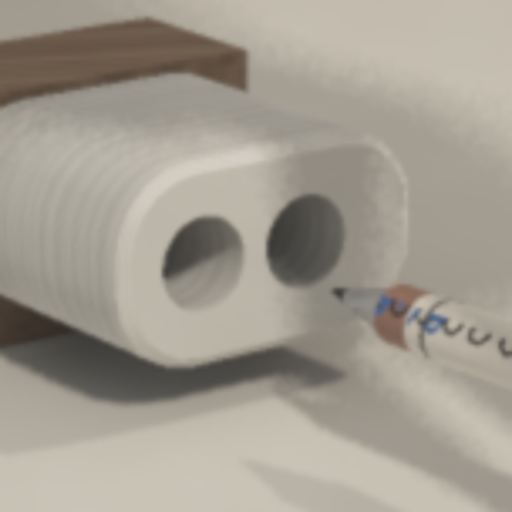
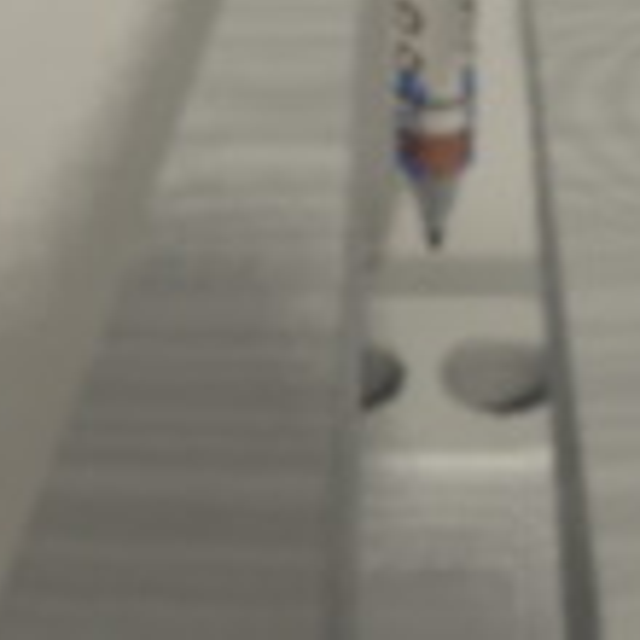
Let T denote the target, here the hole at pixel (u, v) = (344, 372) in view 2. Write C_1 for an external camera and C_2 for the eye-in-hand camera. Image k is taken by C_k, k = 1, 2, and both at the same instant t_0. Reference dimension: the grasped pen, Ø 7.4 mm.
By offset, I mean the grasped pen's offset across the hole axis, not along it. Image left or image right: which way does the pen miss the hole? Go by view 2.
Image right
